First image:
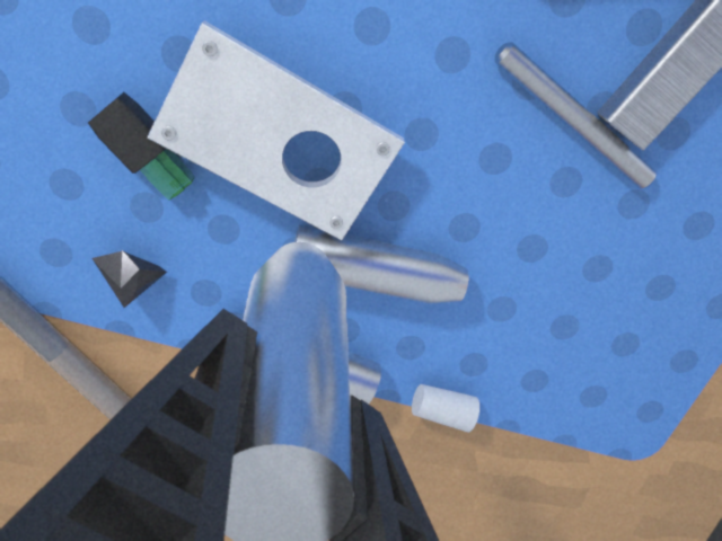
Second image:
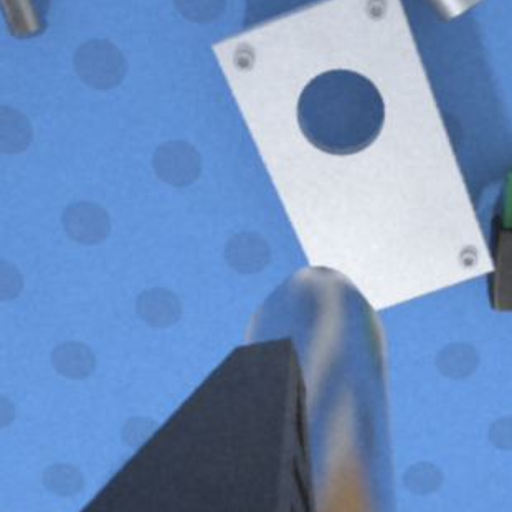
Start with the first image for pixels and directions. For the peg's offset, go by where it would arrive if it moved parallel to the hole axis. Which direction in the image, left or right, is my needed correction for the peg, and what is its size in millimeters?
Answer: Right, 1 mm
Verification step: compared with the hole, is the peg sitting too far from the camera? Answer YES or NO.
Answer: NO
